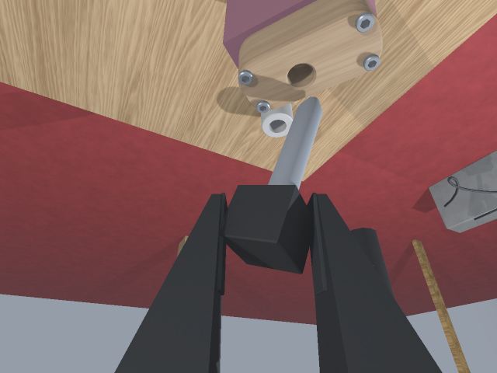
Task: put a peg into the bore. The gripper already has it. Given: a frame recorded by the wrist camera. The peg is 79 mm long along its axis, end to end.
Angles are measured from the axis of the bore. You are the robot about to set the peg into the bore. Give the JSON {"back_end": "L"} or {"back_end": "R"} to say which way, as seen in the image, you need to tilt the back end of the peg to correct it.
{"back_end": "R"}
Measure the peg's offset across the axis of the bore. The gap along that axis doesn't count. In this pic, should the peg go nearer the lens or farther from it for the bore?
Nearer
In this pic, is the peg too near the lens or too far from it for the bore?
Too far
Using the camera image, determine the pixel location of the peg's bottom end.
(313, 102)
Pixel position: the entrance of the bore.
(300, 77)
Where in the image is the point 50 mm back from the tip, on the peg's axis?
(283, 186)
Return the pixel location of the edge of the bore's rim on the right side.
(314, 73)
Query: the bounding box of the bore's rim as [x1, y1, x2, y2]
[287, 64, 314, 88]
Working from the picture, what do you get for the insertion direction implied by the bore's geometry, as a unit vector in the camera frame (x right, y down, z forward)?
[0.00, -0.82, 0.57]
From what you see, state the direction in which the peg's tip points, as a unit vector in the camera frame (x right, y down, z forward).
[0.34, -0.79, 0.51]
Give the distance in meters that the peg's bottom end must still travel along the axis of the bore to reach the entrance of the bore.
0.0025 m
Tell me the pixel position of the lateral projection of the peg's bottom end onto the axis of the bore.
(301, 80)
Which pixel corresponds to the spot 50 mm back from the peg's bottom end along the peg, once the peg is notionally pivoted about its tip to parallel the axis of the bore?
(330, 190)
